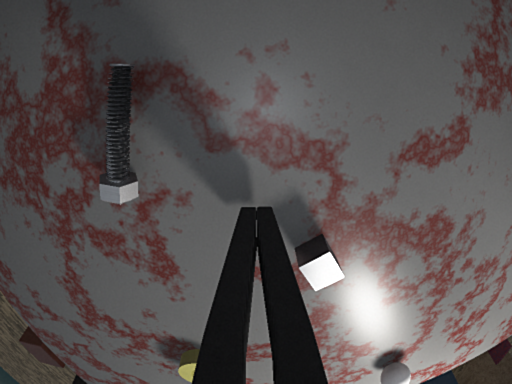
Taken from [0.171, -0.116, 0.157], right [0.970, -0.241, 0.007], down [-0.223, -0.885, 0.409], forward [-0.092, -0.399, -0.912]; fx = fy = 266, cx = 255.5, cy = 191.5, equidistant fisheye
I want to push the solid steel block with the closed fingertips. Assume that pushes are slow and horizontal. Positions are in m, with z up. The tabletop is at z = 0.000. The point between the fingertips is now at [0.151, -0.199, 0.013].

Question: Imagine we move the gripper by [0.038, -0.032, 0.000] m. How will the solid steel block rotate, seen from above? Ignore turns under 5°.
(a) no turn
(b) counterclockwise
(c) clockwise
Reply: c

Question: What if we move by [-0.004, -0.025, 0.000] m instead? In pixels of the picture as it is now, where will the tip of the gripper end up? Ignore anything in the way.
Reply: [259, 254]

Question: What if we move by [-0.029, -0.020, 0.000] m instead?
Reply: [221, 254]

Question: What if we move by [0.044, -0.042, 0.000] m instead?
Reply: [331, 257]

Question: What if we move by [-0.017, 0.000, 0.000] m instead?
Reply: [230, 227]
